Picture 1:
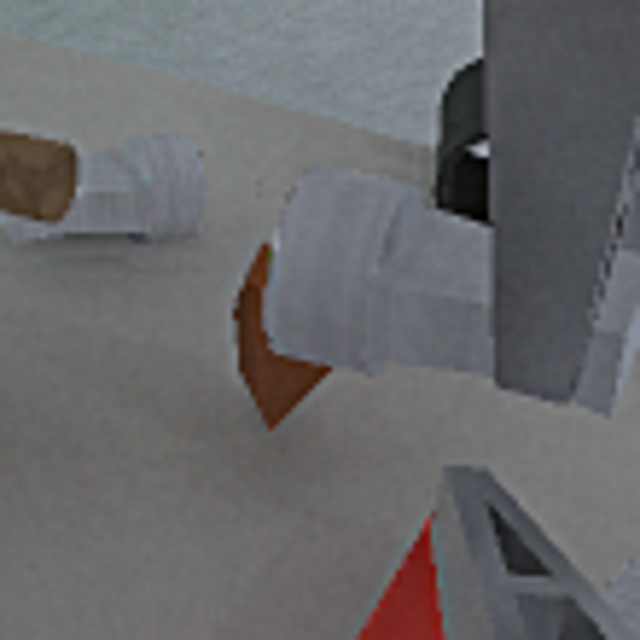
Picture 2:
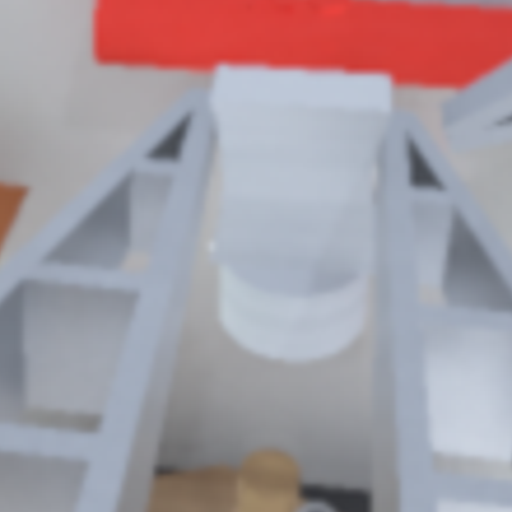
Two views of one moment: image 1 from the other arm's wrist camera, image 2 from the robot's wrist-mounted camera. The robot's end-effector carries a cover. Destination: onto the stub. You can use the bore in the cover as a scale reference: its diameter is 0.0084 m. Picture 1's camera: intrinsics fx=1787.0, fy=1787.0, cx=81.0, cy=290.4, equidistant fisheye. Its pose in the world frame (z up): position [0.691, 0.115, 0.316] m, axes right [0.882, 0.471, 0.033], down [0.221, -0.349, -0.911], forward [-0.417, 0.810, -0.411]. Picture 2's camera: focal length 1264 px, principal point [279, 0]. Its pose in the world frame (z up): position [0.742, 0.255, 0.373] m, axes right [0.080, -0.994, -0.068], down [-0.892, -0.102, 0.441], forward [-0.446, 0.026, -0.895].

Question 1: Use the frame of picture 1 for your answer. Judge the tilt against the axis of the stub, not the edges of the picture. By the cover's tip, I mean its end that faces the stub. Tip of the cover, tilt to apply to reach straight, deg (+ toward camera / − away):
-3°
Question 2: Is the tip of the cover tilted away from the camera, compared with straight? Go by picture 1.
No
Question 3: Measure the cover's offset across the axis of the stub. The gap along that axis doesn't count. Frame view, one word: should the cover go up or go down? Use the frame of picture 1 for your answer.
up
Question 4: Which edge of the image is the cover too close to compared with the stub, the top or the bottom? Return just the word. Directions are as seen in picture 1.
bottom
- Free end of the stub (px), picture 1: [59, 183]
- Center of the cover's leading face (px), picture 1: [296, 259]
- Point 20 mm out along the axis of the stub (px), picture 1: [255, 227]
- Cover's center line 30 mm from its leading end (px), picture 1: [626, 329]
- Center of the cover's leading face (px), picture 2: [292, 311]
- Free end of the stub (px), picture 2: [270, 472]
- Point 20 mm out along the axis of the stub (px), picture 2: [283, 350]
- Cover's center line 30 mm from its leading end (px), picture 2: [301, 94]
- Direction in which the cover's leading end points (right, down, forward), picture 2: [-0.03, 0.90, 0.44]
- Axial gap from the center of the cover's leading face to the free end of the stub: 24.5 mm
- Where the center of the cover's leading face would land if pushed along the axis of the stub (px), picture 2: [276, 461]
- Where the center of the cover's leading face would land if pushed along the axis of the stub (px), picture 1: [55, 204]
